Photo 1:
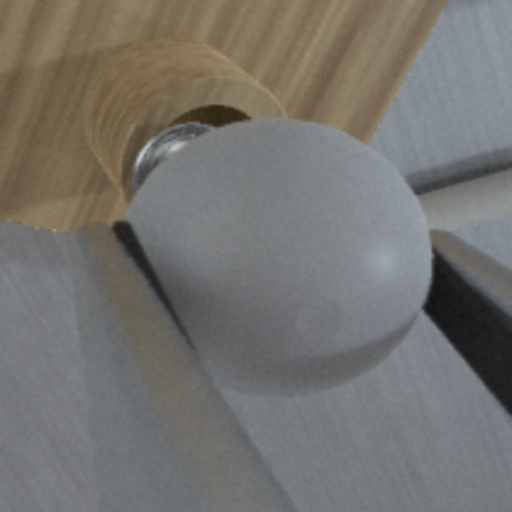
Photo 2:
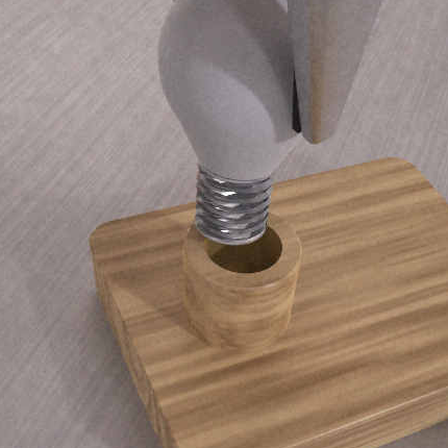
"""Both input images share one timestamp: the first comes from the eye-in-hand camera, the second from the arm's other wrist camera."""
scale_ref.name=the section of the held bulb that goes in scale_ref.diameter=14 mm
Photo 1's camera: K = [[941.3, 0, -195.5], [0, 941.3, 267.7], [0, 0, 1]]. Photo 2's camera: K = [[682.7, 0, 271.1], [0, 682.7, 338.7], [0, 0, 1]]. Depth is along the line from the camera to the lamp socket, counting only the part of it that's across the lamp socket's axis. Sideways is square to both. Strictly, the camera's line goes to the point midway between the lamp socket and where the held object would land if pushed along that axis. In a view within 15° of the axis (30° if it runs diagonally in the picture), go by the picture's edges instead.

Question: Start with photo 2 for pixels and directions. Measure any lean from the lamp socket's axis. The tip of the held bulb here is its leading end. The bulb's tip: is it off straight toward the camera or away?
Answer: Toward, by 9°.
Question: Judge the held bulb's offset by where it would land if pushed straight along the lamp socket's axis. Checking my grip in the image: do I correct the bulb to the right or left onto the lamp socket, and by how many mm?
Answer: Right, 2.8 mm
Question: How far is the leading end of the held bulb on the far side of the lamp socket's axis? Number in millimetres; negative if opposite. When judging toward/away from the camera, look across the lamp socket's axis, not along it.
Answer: 2.1
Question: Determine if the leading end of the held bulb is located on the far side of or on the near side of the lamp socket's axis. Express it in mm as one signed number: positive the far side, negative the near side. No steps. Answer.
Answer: 2.1
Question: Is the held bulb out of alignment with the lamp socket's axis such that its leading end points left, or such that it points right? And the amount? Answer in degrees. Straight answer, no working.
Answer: Left, 2°
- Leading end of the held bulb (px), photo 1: x=184, y=172
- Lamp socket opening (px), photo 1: x=204, y=158
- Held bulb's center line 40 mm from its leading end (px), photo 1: x=297, y=295
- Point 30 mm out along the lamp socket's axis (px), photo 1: x=307, y=268
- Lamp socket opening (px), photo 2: x=243, y=244
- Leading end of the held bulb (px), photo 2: x=230, y=225
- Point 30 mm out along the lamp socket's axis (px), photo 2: x=256, y=107
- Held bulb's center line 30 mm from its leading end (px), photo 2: x=247, y=69
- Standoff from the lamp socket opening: 2.7 mm
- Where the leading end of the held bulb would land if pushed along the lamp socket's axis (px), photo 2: x=229, y=235
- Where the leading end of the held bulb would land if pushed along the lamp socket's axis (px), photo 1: x=178, y=163
